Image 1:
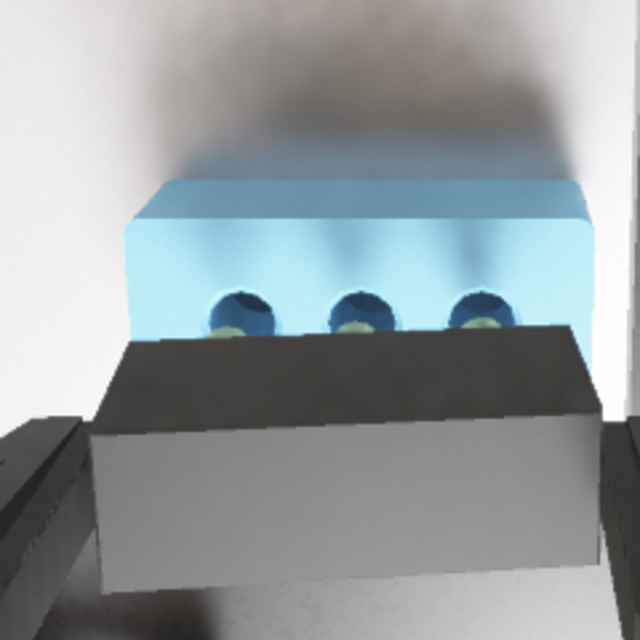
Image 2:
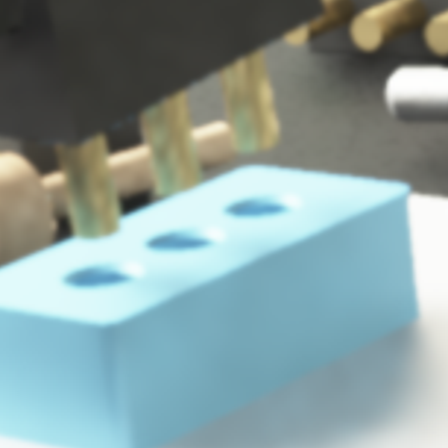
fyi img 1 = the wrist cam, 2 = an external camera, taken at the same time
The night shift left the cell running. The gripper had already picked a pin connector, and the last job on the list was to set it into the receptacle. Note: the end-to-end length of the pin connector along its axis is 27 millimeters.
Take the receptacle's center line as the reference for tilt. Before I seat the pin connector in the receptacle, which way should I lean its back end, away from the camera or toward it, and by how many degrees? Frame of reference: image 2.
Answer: Away from the camera, by 4 degrees.

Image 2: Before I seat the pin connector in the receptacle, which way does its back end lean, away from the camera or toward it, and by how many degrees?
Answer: Toward the camera, by 4 degrees.

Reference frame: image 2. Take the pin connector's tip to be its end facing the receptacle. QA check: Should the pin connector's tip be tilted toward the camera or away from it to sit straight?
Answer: The tip should be tilted 4° toward the camera.

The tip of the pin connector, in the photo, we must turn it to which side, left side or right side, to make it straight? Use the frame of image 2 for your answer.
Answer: left
